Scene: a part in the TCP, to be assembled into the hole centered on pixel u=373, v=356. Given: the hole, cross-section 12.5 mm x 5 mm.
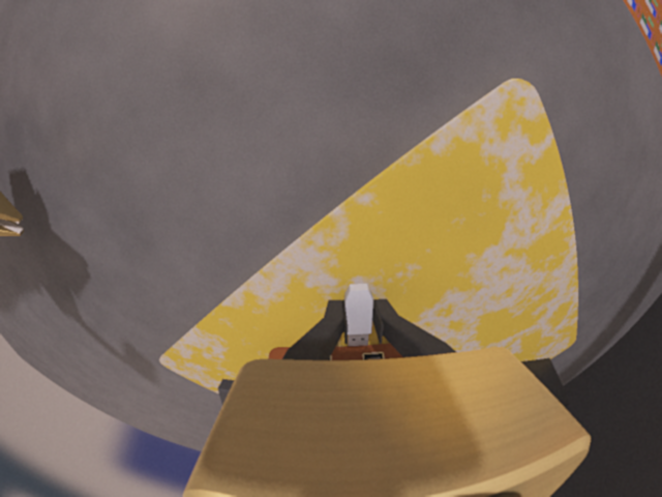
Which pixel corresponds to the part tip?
(357, 343)

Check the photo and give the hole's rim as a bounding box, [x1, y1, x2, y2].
[363, 353, 383, 360]

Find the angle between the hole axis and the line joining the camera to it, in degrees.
30

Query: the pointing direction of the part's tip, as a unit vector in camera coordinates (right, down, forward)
[0.05, 0.89, 0.45]

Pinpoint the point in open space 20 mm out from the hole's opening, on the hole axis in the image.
(375, 340)

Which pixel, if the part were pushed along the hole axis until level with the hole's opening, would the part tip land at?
(357, 358)

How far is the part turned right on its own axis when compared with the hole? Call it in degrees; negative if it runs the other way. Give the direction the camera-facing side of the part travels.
0

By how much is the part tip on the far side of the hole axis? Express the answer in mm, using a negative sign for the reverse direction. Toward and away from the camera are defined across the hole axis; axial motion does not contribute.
-1.7

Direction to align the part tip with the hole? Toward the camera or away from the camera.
away

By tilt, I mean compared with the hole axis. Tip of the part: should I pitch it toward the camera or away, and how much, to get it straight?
Away, 9°

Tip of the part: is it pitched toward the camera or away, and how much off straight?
Toward, 9°
